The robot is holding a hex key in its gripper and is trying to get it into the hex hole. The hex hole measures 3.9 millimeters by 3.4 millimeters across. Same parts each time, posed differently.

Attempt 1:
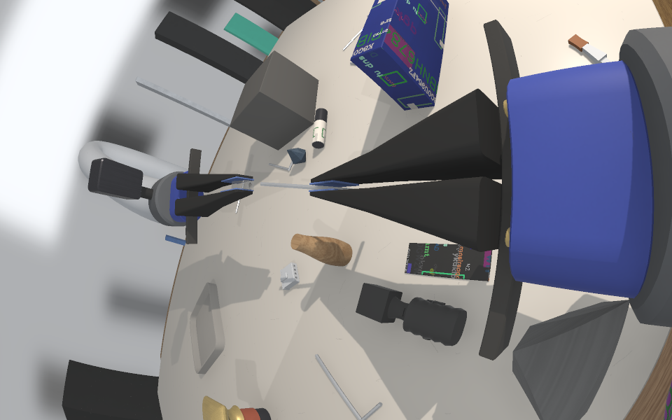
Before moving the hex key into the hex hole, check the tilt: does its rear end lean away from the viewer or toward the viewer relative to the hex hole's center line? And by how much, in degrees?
8° away

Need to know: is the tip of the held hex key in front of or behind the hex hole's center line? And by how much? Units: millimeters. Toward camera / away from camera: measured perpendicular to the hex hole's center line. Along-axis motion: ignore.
3 mm in front

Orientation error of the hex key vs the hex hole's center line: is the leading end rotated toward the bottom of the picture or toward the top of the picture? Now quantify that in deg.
4° up
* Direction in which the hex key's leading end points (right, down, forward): [-0.88, -0.11, 0.47]
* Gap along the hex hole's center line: 19 mm

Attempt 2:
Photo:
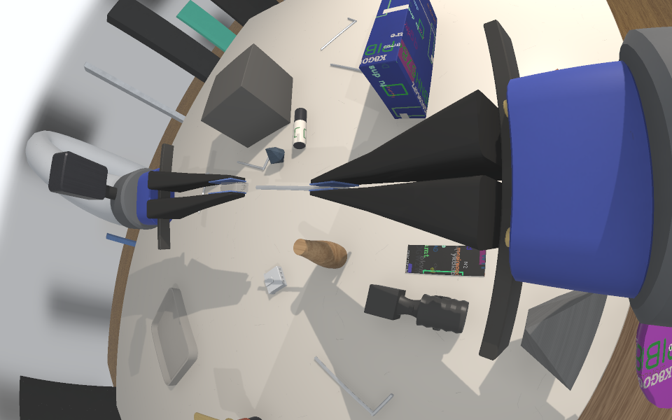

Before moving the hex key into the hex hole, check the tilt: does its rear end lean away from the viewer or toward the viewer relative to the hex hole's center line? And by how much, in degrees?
0°

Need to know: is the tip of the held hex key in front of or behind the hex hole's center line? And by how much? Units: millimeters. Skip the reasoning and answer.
0 mm

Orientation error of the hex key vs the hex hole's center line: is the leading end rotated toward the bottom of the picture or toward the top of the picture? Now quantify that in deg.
0°
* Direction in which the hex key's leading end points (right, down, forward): [-0.92, -0.06, 0.39]
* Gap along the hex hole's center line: 11 mm

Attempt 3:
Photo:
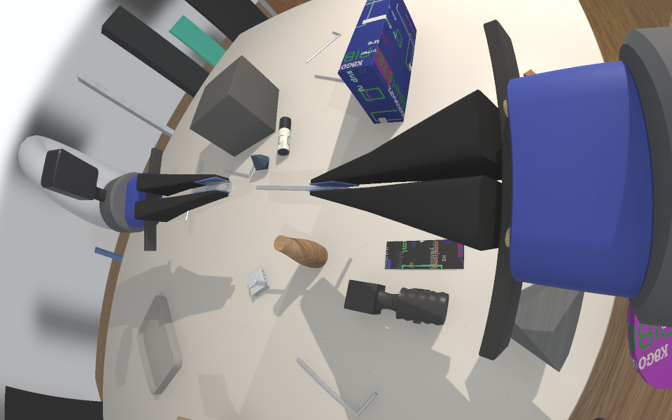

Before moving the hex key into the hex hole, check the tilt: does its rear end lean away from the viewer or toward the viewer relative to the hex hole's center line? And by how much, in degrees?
2° toward

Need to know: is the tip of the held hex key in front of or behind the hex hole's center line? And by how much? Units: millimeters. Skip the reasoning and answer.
1 mm behind

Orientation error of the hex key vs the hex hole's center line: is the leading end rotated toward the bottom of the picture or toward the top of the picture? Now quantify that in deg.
2° up
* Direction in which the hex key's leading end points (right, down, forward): [-0.92, -0.06, 0.39]
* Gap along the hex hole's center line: 27 mm

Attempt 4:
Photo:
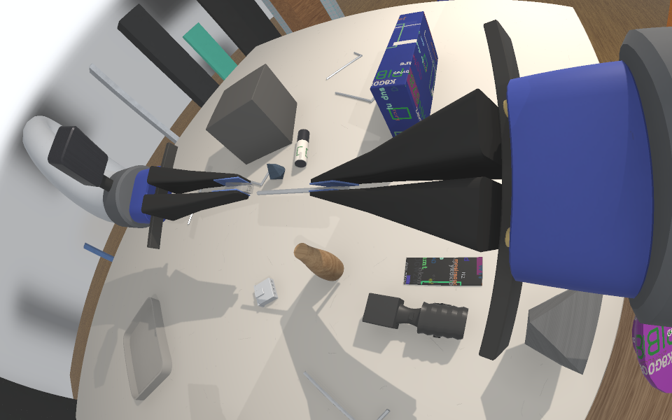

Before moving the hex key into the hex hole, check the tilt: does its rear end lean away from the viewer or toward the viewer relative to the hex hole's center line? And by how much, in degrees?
5° toward

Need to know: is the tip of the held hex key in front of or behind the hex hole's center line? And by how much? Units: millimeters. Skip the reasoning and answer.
3 mm in front

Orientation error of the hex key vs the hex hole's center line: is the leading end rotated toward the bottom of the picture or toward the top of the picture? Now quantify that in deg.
5° down
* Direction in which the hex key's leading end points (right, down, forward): [-0.91, 0.01, 0.41]
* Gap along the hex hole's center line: 9 mm

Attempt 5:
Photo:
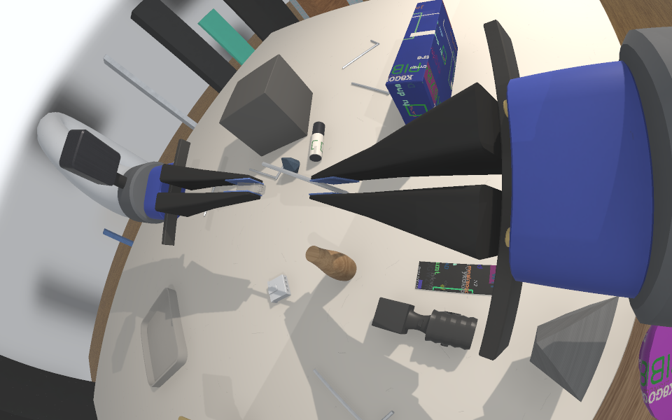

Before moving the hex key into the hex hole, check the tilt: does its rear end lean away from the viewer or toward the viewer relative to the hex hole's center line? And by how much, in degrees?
3° toward

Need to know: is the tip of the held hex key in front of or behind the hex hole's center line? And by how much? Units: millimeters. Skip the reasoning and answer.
3 mm in front

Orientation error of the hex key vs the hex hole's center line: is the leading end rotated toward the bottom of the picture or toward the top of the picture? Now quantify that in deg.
14° up
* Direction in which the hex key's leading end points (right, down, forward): [-0.85, -0.34, 0.41]
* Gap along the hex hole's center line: 2 mm

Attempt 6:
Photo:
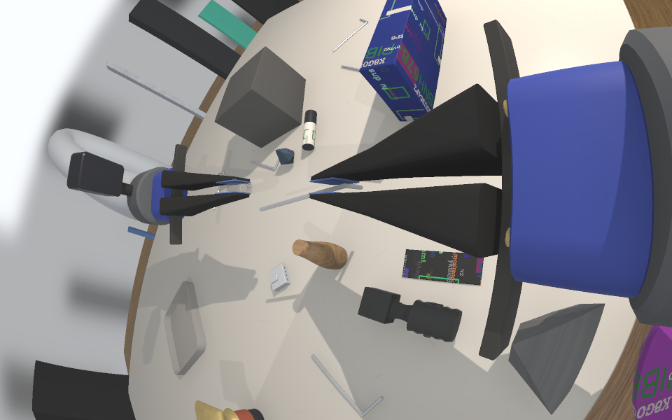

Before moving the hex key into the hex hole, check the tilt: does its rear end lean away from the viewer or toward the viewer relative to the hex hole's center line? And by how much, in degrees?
1° away

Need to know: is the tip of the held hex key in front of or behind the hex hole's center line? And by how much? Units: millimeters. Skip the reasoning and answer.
3 mm in front

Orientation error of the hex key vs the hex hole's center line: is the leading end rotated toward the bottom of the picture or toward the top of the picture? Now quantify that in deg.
17° down
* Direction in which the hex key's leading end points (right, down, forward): [-0.87, 0.20, 0.44]
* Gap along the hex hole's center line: 18 mm

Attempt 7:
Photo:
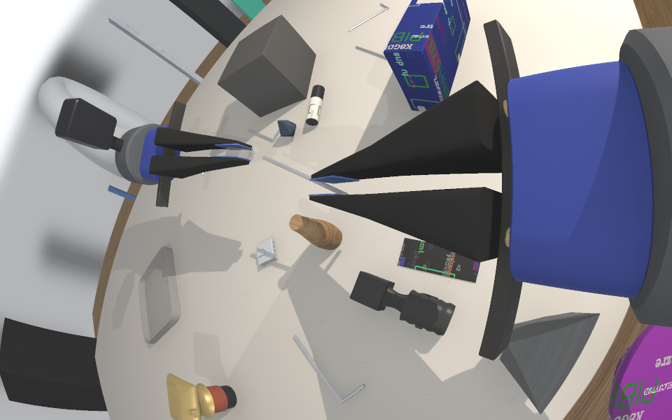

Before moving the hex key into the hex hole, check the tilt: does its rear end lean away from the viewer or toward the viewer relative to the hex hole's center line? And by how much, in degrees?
2° toward

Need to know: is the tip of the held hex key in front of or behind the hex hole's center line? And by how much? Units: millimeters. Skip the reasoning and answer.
3 mm behind

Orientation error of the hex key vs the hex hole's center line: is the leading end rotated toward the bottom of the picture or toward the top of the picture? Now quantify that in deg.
11° up
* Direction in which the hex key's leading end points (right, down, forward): [-0.83, -0.42, 0.37]
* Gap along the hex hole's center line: 11 mm

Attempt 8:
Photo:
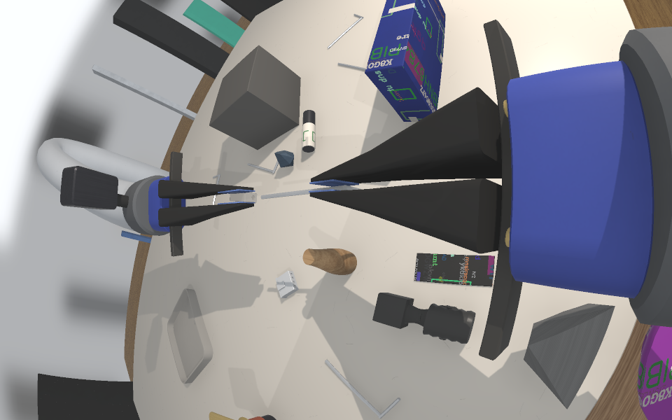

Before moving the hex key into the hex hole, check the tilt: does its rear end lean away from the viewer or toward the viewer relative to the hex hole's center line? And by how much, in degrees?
4° toward

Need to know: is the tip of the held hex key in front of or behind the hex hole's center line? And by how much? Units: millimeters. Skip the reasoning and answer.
1 mm behind

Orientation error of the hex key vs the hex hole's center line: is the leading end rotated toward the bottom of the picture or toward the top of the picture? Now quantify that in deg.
6° down
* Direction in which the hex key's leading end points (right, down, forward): [-0.87, 0.05, 0.49]
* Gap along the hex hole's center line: 7 mm
